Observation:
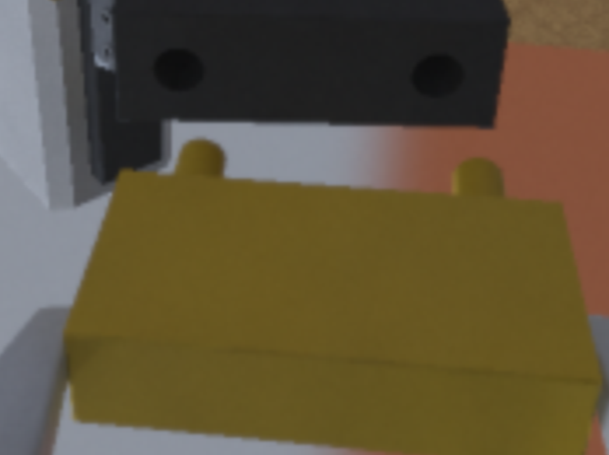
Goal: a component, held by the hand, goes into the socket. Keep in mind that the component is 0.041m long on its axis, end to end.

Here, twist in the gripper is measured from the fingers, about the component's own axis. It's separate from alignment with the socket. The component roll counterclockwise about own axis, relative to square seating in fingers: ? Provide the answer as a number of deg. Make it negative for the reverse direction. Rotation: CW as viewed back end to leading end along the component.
0

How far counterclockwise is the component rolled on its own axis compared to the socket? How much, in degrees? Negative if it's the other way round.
1

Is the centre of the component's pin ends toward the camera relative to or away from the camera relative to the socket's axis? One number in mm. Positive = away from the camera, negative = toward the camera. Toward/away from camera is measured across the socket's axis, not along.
7

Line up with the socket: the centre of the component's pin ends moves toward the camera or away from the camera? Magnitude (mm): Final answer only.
toward, 7 mm
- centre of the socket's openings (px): (307, 73)
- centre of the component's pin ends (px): (338, 165)
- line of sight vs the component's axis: 37 degrees
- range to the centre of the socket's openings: 15.5 cm
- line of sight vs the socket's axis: 33 degrees
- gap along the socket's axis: 13 mm
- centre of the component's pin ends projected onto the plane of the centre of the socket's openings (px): (334, 111)
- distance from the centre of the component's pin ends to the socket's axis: 8 mm
